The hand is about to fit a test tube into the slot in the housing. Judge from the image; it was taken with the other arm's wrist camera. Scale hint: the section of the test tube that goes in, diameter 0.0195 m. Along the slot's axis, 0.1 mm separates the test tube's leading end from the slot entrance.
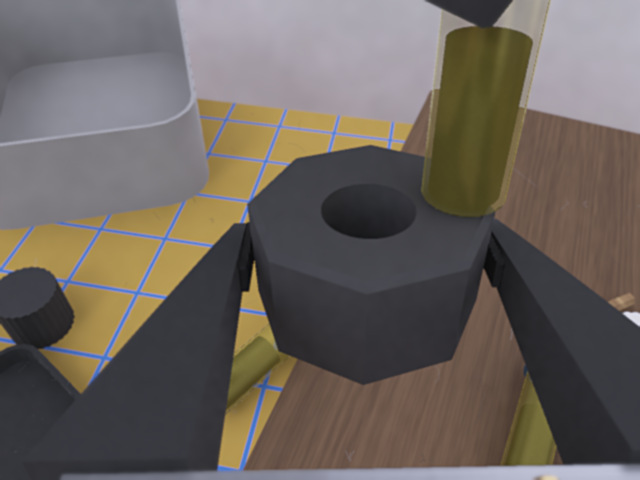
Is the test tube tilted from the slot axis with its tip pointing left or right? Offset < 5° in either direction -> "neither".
neither
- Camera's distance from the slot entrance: 12.7 cm
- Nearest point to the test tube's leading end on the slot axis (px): (368, 209)
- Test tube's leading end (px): (462, 195)
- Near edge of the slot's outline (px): (361, 238)
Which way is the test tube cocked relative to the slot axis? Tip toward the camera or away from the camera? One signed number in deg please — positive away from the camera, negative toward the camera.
0
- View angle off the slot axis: 55°
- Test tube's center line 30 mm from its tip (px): (483, 72)
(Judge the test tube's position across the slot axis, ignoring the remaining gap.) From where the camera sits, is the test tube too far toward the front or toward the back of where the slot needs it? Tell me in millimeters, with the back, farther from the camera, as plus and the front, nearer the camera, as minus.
+9.1 mm
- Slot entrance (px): (368, 209)
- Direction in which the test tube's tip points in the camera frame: [0.02, 0.78, 0.62]
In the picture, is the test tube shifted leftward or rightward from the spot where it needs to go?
It's shifted rightward.
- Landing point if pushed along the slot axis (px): (462, 196)
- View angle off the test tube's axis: 57°
